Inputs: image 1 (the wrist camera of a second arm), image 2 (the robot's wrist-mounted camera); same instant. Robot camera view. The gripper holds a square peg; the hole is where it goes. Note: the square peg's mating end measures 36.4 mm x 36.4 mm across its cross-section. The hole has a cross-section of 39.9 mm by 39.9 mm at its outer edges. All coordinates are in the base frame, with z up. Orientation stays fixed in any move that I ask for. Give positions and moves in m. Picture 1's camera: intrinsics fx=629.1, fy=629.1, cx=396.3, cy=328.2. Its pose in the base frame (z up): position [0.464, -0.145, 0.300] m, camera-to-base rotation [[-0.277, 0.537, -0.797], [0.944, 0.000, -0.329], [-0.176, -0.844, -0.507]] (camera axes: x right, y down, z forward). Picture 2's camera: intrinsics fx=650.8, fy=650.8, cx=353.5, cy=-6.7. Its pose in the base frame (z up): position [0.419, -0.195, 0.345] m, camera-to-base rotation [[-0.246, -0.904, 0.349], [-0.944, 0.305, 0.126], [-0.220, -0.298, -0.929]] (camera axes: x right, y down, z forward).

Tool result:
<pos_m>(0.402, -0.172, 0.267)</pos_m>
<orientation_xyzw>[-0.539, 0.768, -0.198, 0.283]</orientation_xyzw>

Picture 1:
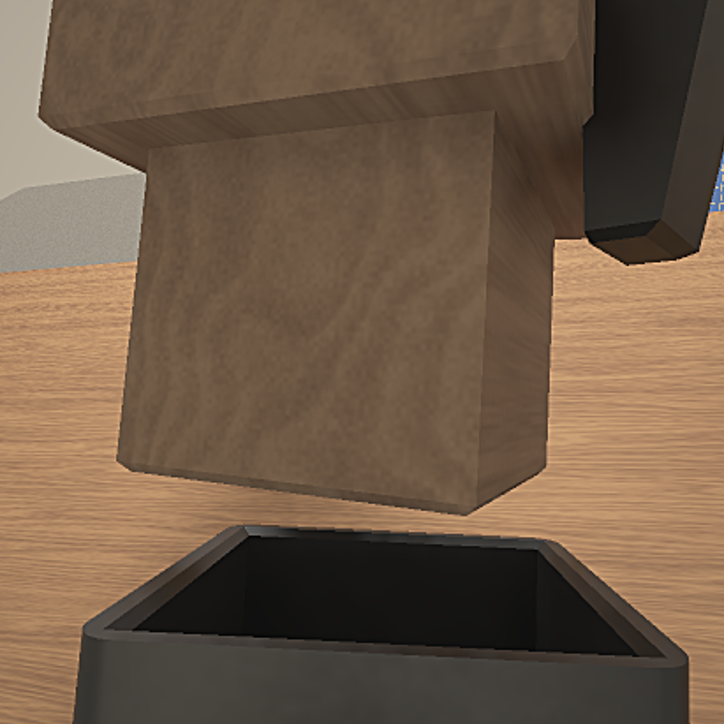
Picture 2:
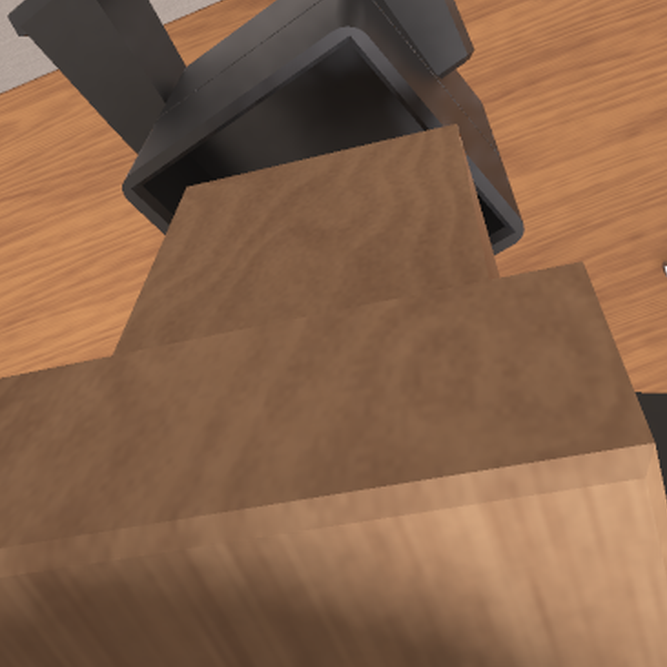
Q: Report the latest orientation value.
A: [-0.539, 0.768, -0.198, 0.283]
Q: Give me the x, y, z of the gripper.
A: (0.402, -0.172, 0.267)
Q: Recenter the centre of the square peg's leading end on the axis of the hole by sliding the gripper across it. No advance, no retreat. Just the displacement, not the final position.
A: (0.002, 0.005, 0.001)
